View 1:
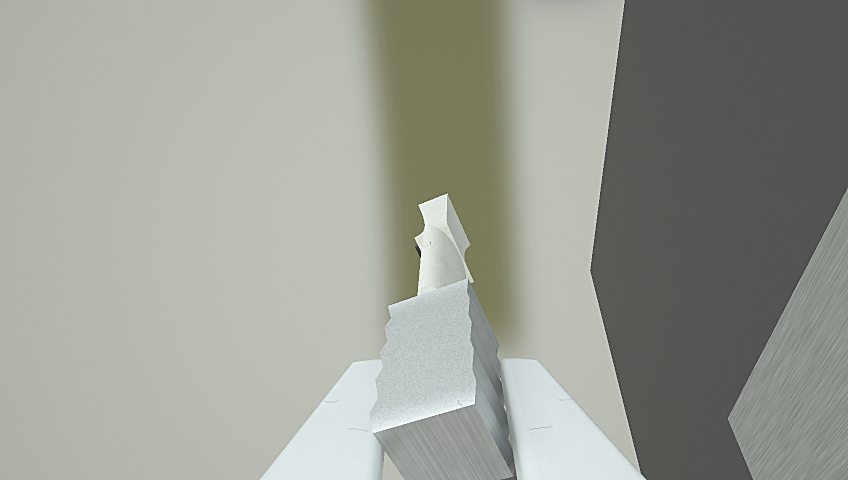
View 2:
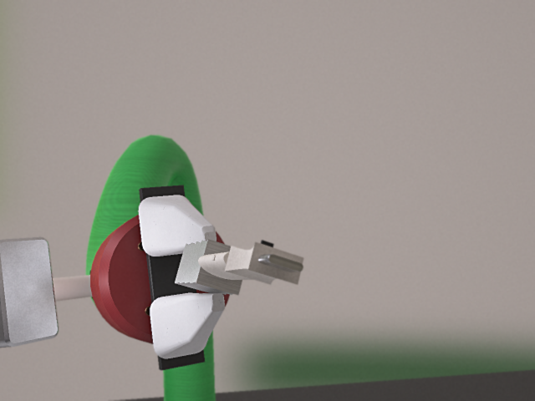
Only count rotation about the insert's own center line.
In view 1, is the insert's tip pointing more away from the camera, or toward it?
away
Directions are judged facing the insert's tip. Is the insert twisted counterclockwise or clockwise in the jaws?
clockwise
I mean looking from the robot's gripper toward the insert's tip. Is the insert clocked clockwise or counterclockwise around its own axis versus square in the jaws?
counterclockwise
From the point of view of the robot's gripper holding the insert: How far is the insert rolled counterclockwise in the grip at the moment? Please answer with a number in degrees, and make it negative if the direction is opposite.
22.7
